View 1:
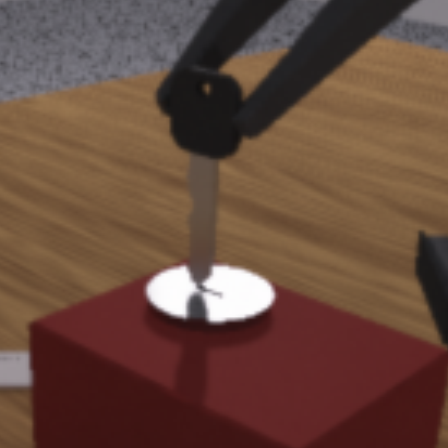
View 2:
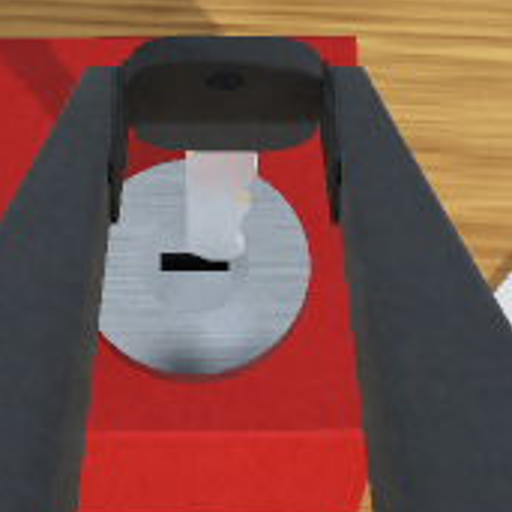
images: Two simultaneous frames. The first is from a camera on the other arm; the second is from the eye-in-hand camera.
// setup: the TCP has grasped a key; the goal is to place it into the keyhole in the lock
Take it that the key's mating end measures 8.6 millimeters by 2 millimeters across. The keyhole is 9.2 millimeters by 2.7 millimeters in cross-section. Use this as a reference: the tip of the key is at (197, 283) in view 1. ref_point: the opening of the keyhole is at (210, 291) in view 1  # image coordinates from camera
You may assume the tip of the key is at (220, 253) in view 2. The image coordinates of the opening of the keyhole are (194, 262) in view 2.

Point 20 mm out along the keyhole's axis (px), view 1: (213, 216)
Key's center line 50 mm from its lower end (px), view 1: (206, 88)
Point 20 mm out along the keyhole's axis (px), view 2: (191, 196)
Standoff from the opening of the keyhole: 1.2 mm
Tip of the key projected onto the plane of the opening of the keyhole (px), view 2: (220, 257)
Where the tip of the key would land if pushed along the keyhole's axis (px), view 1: (197, 288)
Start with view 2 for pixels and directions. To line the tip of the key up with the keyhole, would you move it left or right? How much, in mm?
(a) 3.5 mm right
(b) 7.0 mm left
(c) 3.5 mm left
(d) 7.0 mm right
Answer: c
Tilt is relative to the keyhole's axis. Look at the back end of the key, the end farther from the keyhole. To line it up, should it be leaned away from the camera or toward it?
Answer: Away
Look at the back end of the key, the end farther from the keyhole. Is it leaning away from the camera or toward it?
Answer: Toward it
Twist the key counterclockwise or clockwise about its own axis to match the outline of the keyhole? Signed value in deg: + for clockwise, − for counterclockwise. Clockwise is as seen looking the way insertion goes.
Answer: 0
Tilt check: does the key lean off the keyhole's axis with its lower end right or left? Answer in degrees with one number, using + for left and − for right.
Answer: +1
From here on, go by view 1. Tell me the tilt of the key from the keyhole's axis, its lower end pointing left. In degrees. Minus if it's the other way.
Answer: 0
